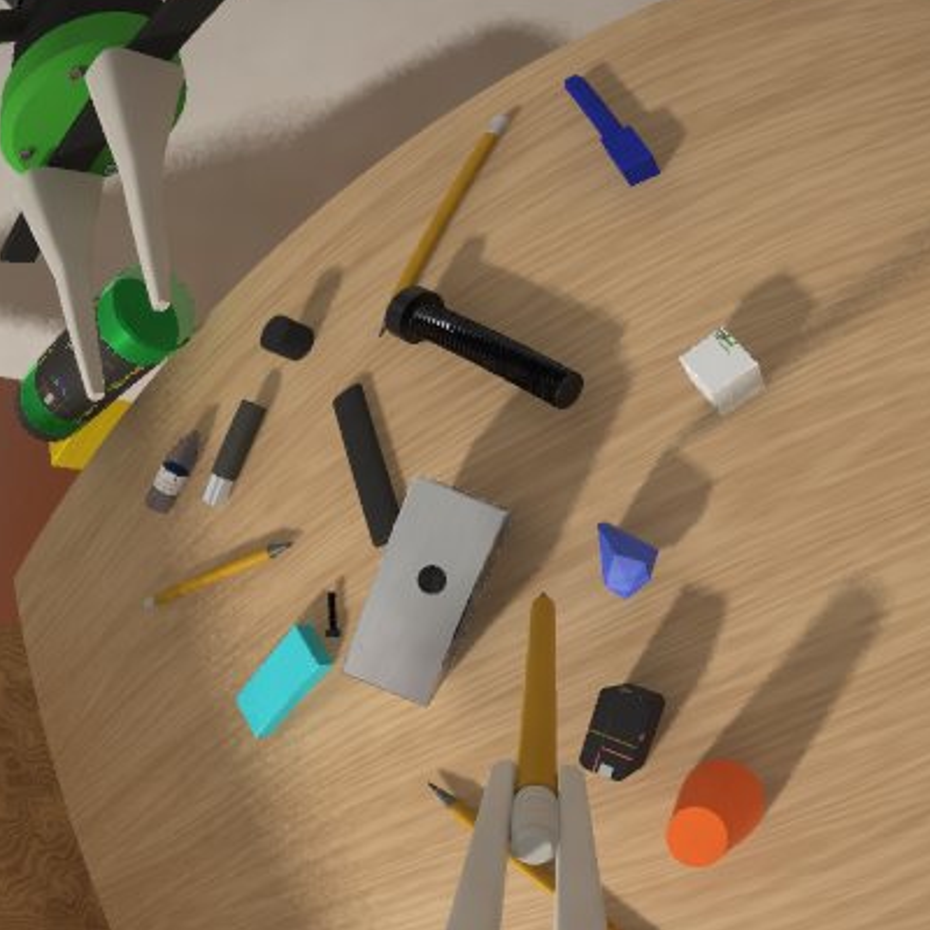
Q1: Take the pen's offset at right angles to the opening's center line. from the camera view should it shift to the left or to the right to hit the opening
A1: to the left
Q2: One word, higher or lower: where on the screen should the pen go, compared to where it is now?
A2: higher
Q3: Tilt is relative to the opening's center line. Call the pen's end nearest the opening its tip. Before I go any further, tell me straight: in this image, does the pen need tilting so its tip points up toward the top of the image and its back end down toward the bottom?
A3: No
